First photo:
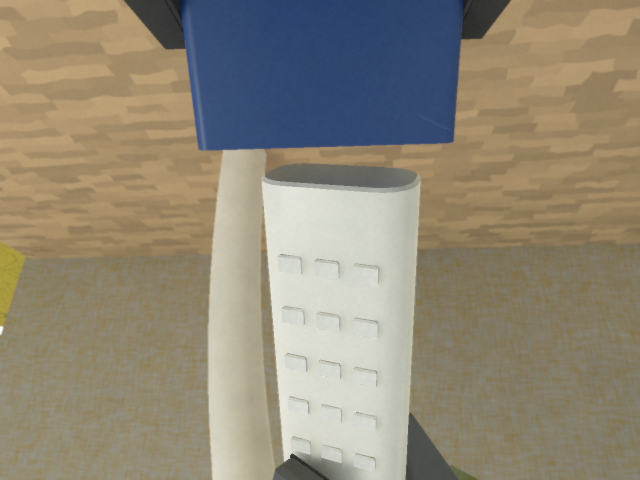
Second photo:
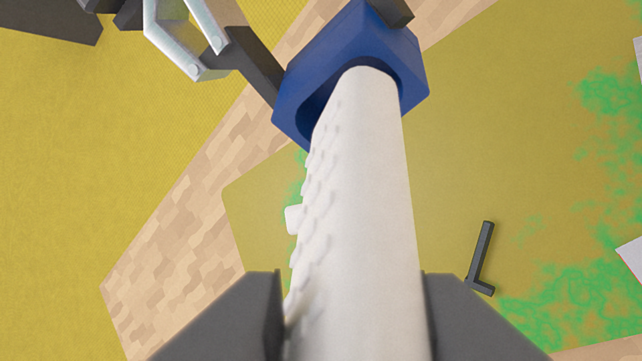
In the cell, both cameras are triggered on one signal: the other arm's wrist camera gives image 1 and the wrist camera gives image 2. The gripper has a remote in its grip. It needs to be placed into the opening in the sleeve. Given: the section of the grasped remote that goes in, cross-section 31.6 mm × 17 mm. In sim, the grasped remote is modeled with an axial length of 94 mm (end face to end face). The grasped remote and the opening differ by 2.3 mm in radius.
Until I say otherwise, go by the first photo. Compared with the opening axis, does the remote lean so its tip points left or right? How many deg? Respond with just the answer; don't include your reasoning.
0.0°
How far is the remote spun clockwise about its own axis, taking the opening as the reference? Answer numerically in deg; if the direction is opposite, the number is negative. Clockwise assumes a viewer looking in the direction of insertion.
-20.1
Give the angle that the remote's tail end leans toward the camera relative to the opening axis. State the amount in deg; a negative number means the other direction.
-0.6
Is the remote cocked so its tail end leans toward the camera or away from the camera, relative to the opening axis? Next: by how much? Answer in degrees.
Away, 0.6°
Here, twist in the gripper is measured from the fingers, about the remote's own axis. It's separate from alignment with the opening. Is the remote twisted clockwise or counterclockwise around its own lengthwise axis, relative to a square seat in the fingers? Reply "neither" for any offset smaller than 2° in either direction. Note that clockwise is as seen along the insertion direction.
Clockwise
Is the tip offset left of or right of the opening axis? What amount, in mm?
Right, 2.7 mm
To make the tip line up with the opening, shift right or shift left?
Left
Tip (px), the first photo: (339, 174)
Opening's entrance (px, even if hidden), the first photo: (325, 133)
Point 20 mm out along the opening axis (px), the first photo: (327, 230)
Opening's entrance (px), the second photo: (347, 106)
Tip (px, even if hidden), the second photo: (353, 114)
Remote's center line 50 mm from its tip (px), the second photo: (350, 234)
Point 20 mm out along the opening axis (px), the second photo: (345, 142)
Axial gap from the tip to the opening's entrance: 8.1 mm
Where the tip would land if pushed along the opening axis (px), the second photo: (353, 101)
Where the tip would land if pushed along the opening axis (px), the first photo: (338, 133)
